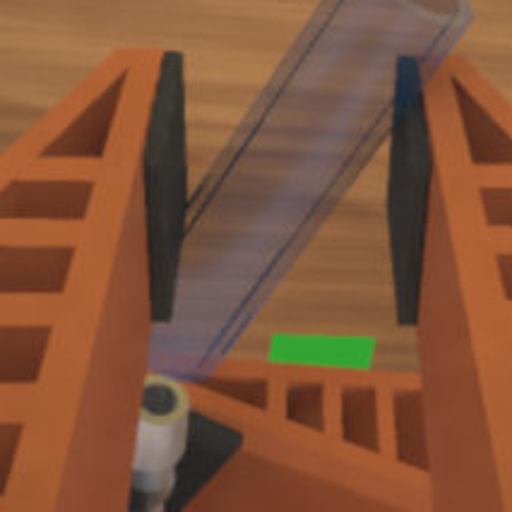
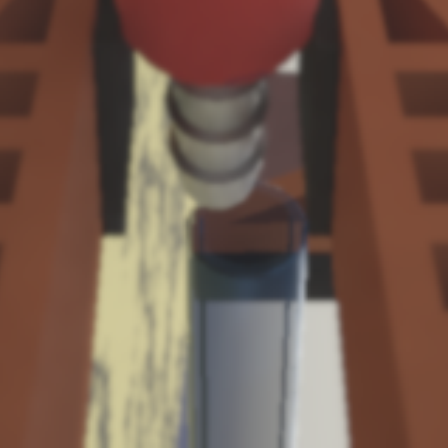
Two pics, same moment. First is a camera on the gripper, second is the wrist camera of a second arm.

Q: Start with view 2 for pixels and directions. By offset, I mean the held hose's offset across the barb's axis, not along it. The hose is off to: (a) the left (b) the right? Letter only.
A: b
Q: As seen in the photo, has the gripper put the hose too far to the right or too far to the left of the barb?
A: It has put it too far to the right.
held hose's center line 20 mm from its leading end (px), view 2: (243, 360)
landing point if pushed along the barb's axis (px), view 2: (248, 161)
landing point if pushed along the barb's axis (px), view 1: (145, 418)
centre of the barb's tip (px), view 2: (217, 173)
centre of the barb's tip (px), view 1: (158, 399)
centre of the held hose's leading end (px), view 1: (168, 334)
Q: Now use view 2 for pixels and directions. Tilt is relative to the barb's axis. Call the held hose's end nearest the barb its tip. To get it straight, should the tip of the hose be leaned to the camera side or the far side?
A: Lean it 15° to the camera side.
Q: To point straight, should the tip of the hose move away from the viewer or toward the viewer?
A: toward
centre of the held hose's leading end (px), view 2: (246, 225)
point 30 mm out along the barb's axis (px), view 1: (219, 185)
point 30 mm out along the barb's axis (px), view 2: (218, 313)
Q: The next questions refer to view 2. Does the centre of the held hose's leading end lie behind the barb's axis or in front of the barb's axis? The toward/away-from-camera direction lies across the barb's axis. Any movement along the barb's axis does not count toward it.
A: behind
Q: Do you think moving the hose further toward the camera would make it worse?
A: No
